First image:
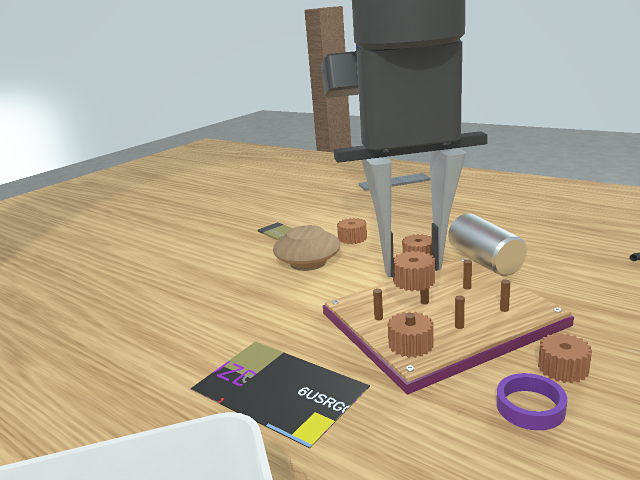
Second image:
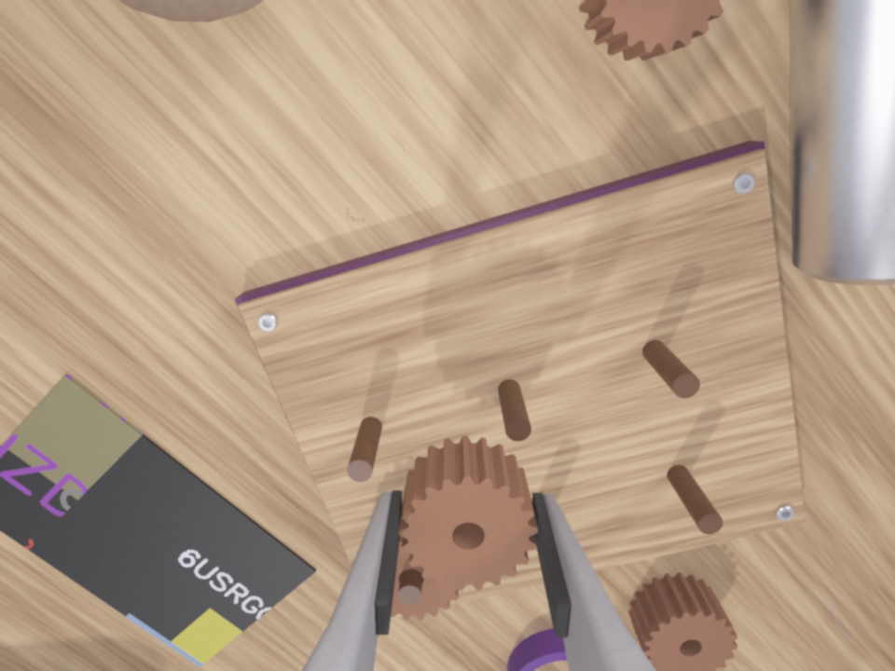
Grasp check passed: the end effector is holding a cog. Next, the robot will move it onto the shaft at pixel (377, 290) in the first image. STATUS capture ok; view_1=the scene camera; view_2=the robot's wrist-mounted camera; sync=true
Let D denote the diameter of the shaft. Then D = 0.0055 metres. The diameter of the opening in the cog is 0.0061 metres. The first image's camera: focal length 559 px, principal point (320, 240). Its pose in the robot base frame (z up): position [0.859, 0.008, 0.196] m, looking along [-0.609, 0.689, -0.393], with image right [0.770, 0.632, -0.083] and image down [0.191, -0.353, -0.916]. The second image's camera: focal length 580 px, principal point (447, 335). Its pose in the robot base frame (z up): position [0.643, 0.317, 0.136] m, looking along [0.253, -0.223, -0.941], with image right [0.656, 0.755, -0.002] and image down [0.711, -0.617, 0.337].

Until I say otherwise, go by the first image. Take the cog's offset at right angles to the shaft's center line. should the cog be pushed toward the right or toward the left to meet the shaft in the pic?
toward the left
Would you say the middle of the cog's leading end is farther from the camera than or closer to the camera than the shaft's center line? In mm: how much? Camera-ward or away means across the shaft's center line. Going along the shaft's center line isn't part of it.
4.2 mm farther
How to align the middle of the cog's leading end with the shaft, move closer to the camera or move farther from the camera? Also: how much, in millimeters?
4.2 mm closer
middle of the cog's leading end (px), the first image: (413, 281)
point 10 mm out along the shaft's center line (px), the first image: (376, 276)
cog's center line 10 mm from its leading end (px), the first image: (413, 266)
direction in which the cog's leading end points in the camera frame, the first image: [0.08, 0.92, 0.39]
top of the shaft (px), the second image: (359, 471)
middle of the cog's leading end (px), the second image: (466, 489)
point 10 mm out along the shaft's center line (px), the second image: (352, 499)
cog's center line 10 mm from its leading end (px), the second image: (467, 520)
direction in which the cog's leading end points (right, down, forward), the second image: [0.00, -0.34, 0.94]
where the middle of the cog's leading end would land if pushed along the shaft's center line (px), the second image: (465, 479)
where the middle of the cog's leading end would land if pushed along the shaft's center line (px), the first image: (414, 286)
